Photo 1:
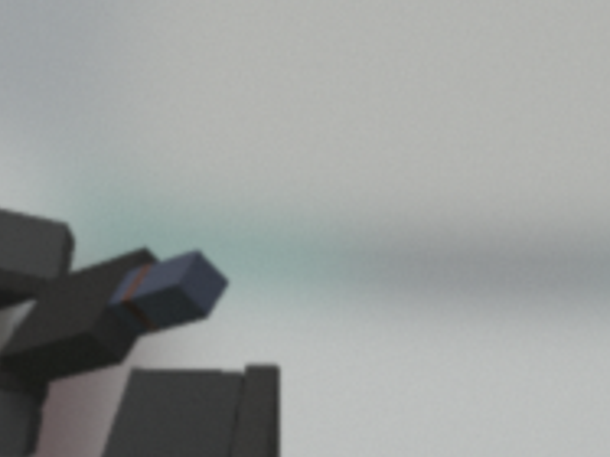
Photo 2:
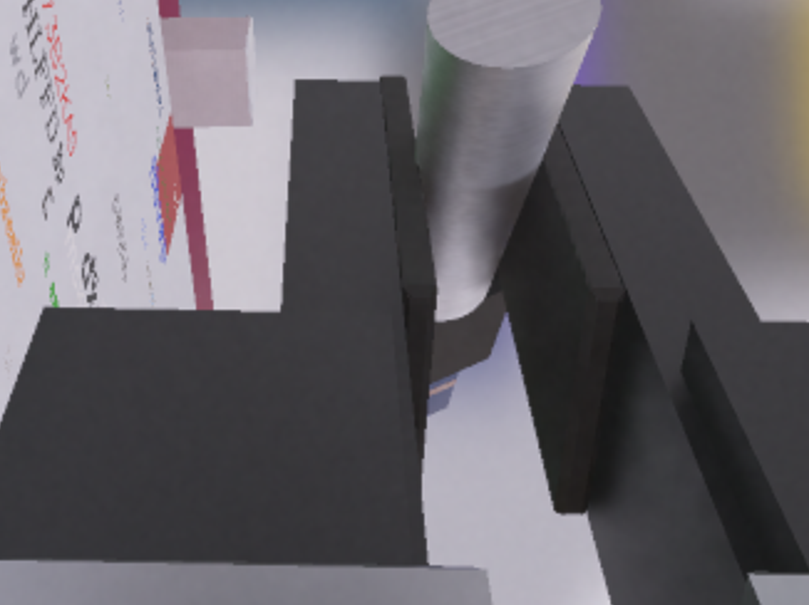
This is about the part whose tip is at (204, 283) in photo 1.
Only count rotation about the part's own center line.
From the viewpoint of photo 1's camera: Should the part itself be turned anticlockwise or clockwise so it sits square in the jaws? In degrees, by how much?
anticlockwise, 24°
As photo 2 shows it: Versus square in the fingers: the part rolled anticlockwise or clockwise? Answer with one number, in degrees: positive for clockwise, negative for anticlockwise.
-24
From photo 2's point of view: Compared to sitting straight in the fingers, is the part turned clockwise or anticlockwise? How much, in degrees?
anticlockwise, 24°
